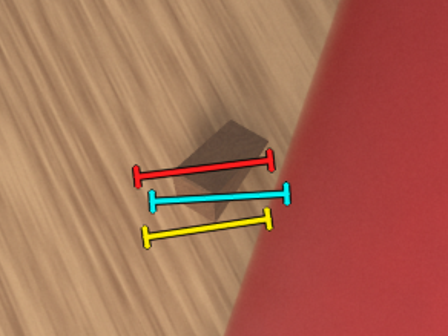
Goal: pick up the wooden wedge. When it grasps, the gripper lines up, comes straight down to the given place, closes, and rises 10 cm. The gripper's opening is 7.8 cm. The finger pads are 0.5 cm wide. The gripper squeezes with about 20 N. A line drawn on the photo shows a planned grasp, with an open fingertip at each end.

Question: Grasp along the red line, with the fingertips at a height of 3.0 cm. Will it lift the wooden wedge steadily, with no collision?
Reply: No.
